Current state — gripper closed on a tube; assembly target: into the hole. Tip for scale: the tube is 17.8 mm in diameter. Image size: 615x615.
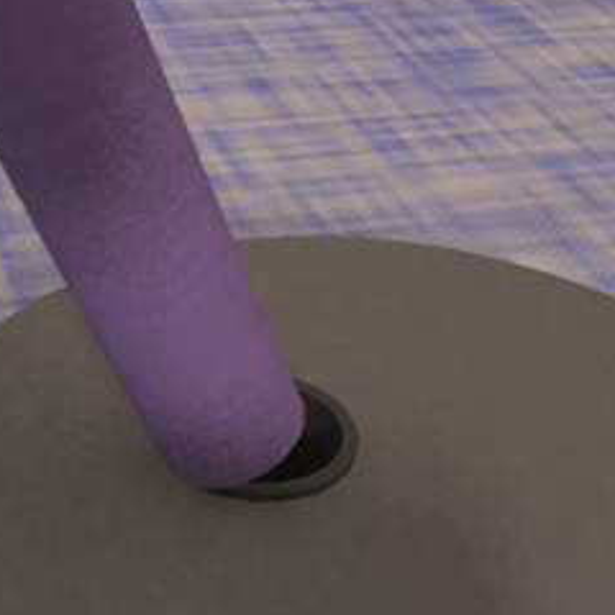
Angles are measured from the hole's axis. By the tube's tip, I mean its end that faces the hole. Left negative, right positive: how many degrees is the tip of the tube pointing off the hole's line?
22°
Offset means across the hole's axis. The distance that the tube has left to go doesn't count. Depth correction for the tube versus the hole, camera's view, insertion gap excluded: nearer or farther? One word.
farther
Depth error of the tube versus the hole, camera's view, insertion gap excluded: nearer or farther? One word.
nearer
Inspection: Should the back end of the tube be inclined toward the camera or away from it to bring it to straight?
The back end should be inclined 11° away from the camera.
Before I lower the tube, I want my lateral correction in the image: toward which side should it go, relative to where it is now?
The right.
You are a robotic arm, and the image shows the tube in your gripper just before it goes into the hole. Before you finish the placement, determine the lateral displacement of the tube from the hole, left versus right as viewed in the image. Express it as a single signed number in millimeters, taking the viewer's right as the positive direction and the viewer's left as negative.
-3.1 mm
